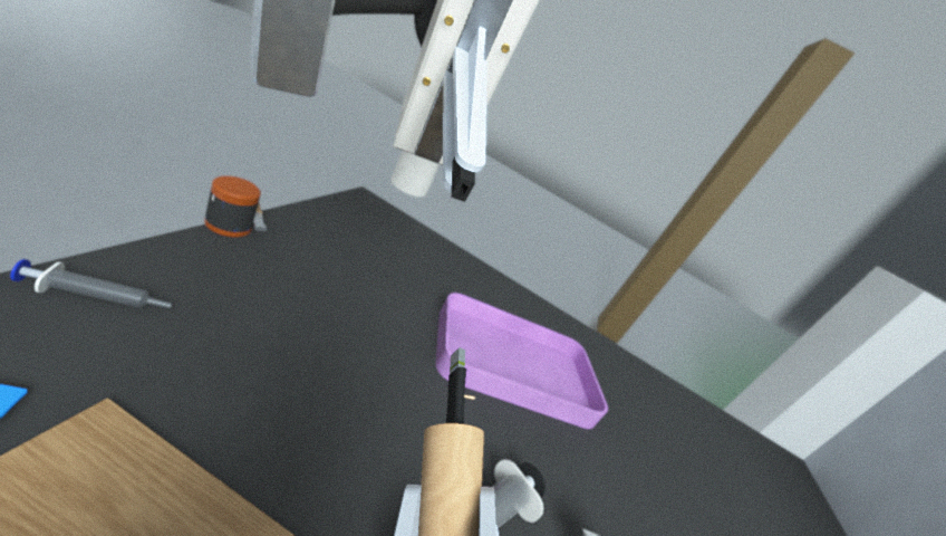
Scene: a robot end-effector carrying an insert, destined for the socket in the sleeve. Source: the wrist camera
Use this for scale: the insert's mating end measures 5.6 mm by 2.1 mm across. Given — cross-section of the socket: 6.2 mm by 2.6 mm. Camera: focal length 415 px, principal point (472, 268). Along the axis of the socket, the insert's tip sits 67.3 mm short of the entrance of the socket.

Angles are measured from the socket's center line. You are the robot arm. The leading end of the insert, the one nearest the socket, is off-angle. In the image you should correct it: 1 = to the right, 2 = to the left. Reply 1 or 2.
2
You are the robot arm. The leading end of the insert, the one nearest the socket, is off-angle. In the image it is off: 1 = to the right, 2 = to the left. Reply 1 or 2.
1
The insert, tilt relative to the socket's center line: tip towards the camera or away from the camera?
towards
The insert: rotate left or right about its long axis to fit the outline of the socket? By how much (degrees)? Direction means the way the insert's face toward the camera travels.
left, 2°
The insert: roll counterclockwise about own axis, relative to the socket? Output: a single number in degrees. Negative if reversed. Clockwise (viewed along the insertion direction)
-2
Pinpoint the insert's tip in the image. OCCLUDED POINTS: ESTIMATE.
(458, 352)
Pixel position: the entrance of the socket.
(462, 190)
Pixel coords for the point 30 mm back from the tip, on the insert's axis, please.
(451, 477)
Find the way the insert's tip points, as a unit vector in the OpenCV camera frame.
[0.03, -0.80, 0.60]
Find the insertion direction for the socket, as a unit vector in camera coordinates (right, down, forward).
[-0.01, -0.74, 0.67]
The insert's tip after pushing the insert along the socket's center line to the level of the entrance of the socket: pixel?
(461, 193)
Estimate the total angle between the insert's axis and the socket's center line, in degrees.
6°
